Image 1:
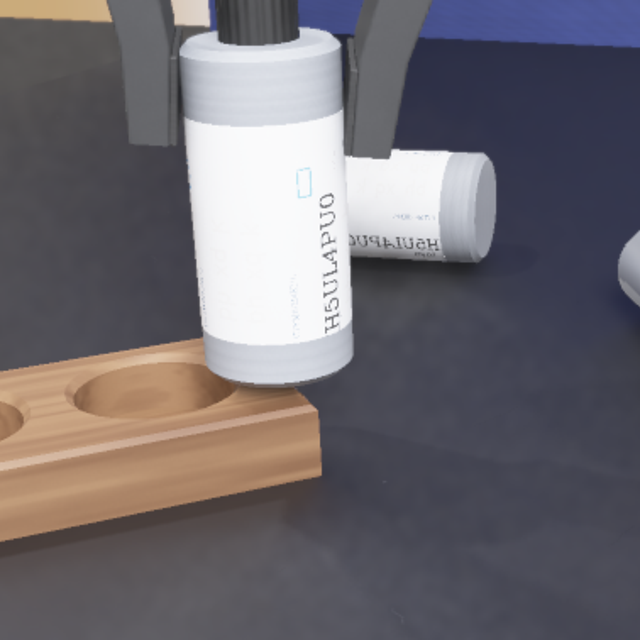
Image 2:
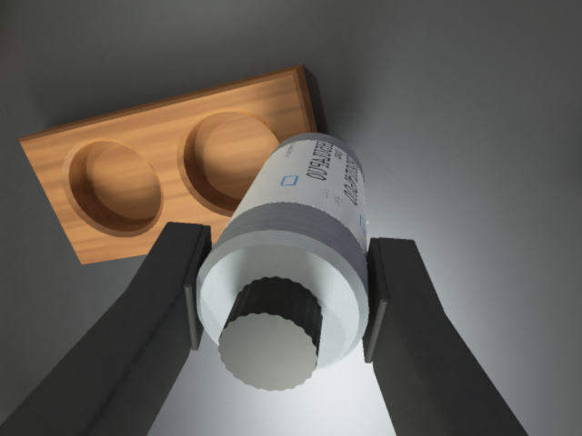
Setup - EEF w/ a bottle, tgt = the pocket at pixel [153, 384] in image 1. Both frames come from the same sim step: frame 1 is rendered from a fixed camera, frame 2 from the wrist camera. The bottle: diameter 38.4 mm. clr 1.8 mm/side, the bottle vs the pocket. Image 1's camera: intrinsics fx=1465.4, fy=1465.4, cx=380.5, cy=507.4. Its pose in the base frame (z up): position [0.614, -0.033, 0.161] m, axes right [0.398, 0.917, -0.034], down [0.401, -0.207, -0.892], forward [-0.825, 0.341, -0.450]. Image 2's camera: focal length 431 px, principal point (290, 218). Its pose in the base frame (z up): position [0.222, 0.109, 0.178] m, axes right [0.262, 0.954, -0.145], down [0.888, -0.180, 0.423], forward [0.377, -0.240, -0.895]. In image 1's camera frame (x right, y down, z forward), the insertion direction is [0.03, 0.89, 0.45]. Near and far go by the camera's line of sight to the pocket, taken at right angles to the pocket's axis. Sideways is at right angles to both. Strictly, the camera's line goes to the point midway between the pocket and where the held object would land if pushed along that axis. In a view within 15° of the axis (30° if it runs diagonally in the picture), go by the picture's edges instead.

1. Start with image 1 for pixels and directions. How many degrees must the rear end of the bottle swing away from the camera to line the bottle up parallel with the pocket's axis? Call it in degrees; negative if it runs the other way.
0

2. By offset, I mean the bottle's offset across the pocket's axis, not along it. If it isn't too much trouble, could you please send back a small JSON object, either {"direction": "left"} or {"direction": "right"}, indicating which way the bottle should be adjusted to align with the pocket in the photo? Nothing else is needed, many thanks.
{"direction": "left"}

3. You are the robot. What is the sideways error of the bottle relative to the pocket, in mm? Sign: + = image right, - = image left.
+33 mm
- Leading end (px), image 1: (279, 362)
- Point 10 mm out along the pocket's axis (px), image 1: (149, 348)
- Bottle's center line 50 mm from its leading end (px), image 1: (267, 171)
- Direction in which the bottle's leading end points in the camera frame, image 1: [0.03, 0.89, 0.45]
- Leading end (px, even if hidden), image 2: (313, 180)
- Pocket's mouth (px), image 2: (232, 165)
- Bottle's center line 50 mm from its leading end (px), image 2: (296, 243)
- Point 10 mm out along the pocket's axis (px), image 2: (225, 174)
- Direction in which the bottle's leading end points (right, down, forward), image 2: [0.14, -0.43, 0.89]
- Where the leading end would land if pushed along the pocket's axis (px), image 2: (314, 177)
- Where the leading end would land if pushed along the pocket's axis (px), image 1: (280, 377)
